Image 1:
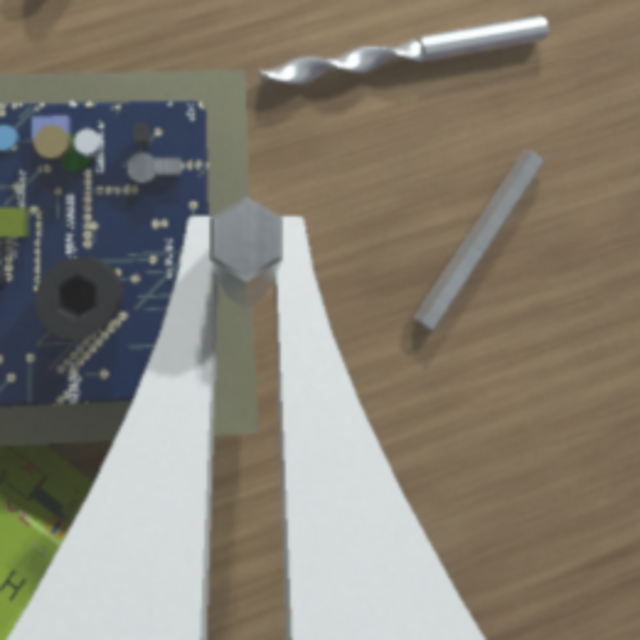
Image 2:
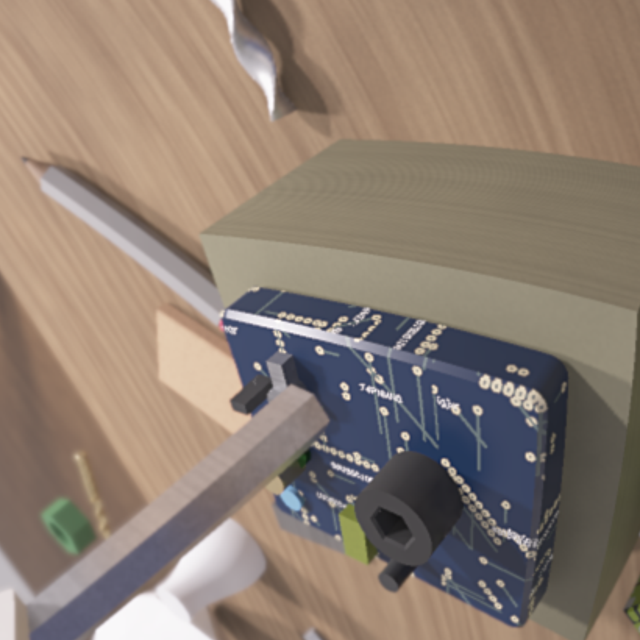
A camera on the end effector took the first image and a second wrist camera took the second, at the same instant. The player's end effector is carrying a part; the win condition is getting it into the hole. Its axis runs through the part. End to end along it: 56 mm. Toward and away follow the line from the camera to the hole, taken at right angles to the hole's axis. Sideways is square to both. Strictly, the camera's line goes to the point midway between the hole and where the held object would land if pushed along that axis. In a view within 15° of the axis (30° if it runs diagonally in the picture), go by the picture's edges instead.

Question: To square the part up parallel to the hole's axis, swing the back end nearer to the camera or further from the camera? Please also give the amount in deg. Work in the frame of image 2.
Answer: Nearer, 6°
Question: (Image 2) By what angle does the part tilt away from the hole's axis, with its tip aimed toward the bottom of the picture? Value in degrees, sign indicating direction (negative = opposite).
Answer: 3
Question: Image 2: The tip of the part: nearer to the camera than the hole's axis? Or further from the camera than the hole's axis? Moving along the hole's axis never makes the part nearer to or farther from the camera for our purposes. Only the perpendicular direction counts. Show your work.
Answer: Tip at (309, 407), hole at (392, 528)
Gap along the axis ≈ 10.6 mm
Pushed straight in, it lands at (361, 356)
Its miss has a component of 101.9 px nearer to the camera
Scale that way ≈ 4.55 px/mm
Offset = 101.9 / 4.55 = 22.4 mm
Answer: Nearer
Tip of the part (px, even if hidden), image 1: (246, 287)
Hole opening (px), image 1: (75, 297)
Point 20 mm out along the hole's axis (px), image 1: (49, 304)
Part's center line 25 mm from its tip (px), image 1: (246, 273)
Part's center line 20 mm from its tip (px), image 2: (176, 523)
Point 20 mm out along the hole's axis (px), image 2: (305, 626)
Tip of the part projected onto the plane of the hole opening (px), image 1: (242, 284)
